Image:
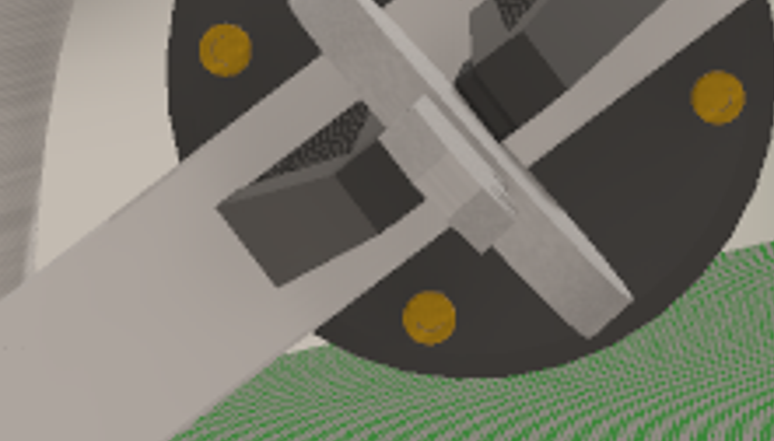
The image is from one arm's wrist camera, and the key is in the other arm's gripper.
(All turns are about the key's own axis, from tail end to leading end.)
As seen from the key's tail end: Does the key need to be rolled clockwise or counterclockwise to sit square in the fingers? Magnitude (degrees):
4° counterclockwise
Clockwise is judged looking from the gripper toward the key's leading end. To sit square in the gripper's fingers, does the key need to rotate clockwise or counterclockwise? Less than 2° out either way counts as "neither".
Counterclockwise
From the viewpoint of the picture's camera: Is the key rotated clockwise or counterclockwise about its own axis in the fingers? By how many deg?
4° counterclockwise
